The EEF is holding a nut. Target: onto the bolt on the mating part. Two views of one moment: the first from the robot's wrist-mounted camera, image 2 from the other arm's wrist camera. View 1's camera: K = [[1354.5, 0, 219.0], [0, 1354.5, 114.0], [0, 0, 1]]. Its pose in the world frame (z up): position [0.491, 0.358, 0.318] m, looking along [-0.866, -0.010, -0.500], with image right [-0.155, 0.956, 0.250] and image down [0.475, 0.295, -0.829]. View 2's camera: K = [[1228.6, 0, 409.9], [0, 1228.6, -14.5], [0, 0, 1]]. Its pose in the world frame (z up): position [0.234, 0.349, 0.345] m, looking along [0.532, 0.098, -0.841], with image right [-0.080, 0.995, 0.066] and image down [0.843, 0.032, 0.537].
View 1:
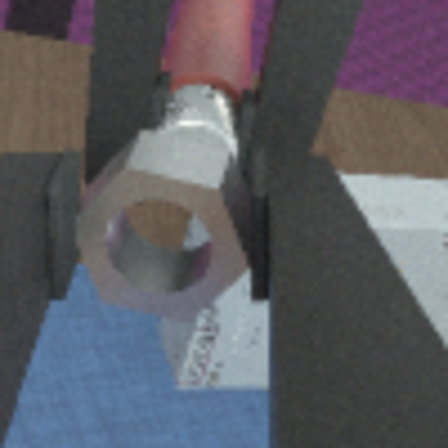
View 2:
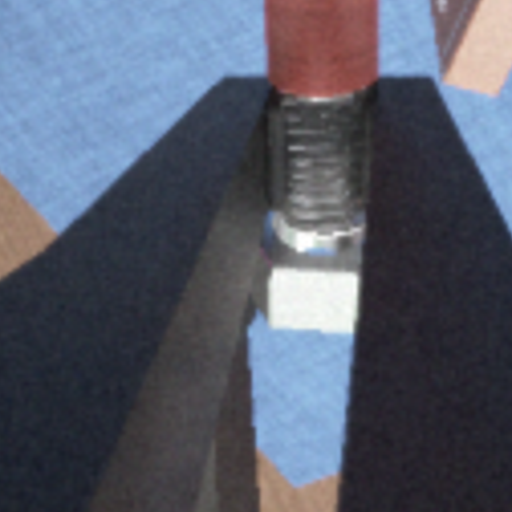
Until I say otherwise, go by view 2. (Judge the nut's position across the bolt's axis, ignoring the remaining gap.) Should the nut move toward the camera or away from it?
toward
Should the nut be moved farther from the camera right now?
No
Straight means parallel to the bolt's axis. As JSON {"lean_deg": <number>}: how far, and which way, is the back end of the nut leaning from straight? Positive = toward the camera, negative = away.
{"lean_deg": -12}
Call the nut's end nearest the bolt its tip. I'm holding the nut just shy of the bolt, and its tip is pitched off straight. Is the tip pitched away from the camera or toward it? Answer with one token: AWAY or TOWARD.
TOWARD
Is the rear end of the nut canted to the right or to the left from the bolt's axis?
left
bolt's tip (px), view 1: (192, 165)
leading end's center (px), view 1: (174, 205)
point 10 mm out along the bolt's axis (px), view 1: (188, 190)
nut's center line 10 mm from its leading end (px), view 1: (158, 246)
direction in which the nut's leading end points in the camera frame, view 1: [0.15, -0.43, 0.89]
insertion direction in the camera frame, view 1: [0.03, -0.27, 0.96]
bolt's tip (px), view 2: (326, 216)
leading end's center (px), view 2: (320, 221)
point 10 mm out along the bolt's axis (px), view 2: (328, 284)
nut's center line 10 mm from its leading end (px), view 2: (316, 277)
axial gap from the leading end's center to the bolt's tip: 3.2 mm
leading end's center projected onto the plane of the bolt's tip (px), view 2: (319, 200)
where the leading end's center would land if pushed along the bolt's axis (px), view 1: (175, 197)
